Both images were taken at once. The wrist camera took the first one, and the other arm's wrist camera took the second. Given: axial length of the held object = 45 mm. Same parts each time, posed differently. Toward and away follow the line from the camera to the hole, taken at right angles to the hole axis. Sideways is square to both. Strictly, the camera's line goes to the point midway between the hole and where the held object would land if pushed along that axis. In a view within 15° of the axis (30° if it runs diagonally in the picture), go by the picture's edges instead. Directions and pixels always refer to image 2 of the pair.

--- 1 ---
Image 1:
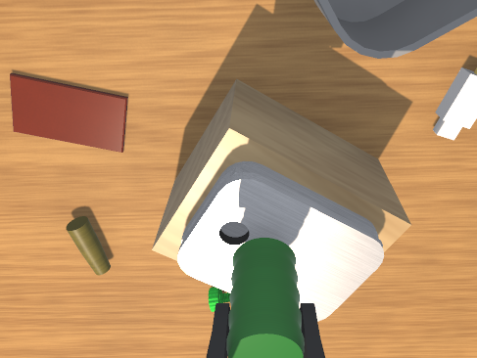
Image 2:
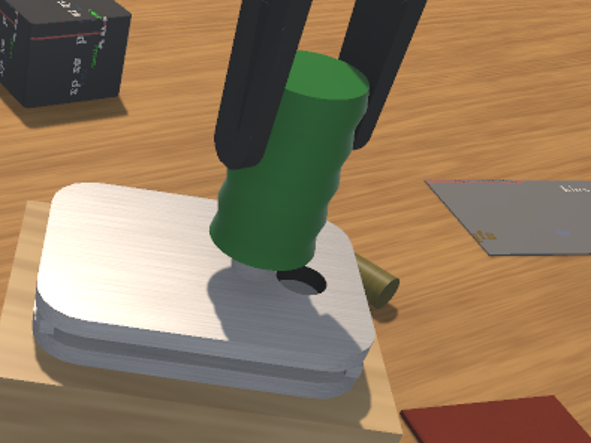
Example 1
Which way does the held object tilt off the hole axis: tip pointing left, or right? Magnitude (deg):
0 deg
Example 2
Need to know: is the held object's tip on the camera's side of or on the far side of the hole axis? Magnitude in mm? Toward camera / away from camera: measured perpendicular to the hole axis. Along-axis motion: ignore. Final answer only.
camera's side, 5.3 mm
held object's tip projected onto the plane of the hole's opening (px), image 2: (249, 277)

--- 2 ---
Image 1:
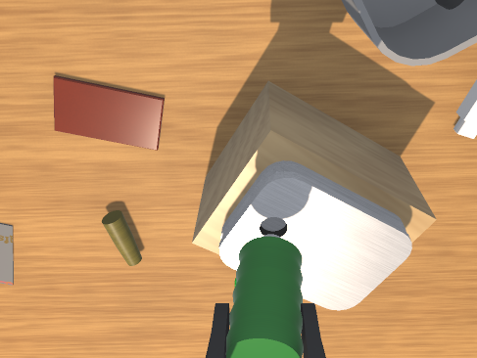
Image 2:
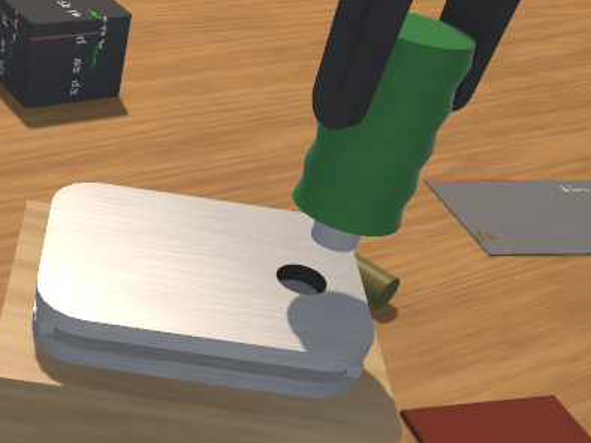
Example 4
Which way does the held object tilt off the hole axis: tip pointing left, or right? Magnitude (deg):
left, 1 deg
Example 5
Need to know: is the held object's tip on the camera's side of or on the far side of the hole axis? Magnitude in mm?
camera's side, 1.4 mm
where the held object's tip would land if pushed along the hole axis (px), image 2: (315, 287)

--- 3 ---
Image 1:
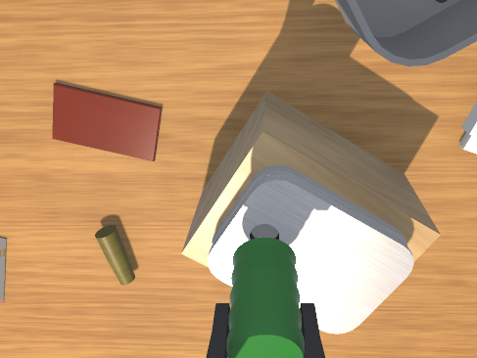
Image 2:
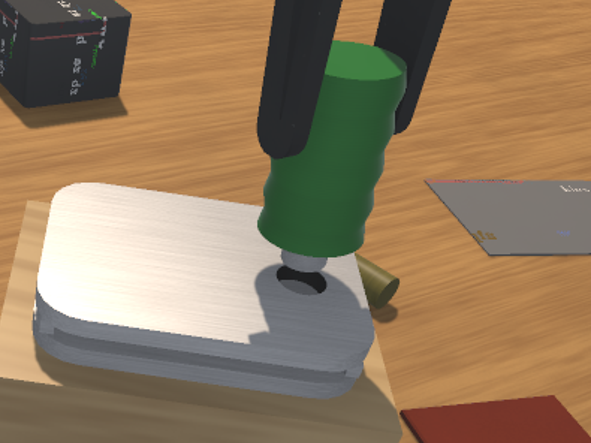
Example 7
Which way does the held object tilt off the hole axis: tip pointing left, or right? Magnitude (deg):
right, 6 deg
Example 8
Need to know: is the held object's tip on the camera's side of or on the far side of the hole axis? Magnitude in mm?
far side, 0.9 mm
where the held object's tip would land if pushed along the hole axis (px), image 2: (297, 275)

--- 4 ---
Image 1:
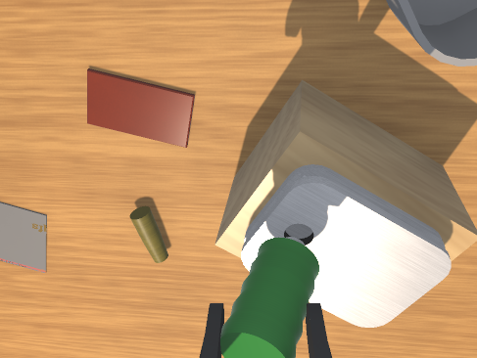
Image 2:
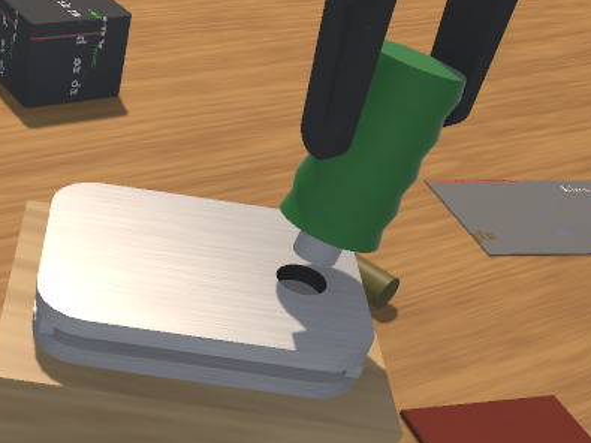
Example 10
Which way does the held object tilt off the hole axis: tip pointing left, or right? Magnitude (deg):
left, 7 deg
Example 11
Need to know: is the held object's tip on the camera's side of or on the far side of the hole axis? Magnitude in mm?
far side, 1.8 mm
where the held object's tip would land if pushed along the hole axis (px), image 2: (306, 276)

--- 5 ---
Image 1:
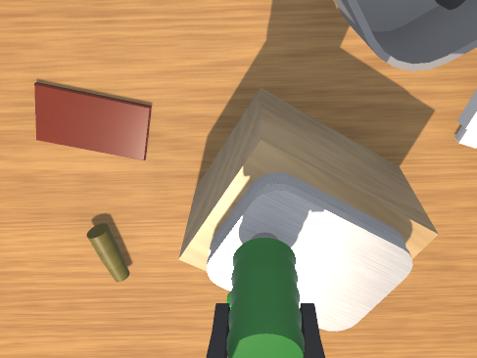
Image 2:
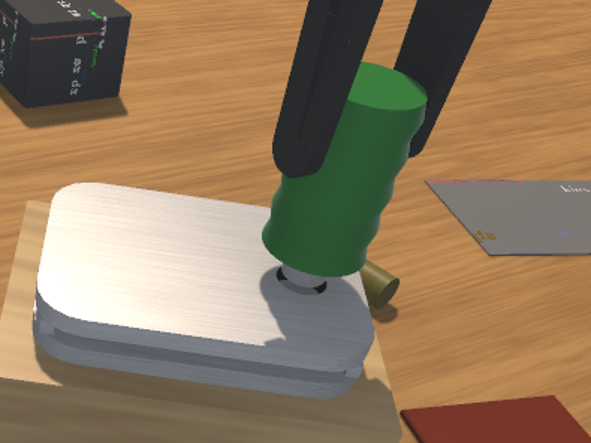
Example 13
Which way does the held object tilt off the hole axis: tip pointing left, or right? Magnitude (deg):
0 deg
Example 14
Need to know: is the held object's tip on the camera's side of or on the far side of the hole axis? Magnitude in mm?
far side, 0.3 mm
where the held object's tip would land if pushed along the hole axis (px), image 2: (301, 278)

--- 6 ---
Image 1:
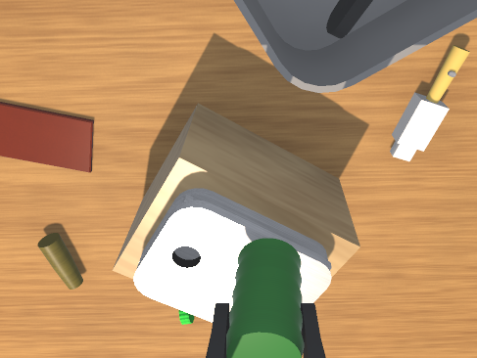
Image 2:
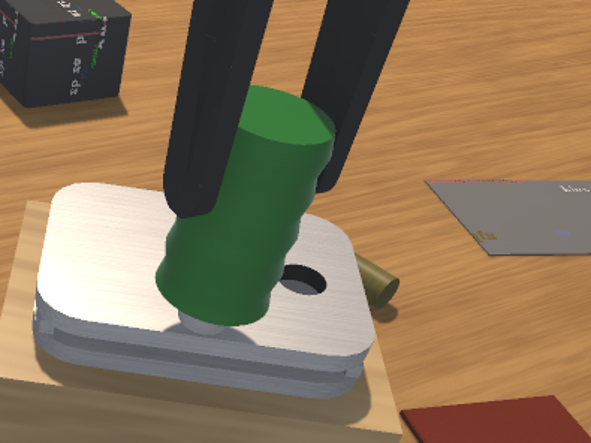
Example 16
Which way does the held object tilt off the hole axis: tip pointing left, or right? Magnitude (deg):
left, 3 deg
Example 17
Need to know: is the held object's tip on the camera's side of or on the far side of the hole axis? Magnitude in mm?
camera's side, 29.2 mm
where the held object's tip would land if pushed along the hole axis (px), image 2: (197, 332)
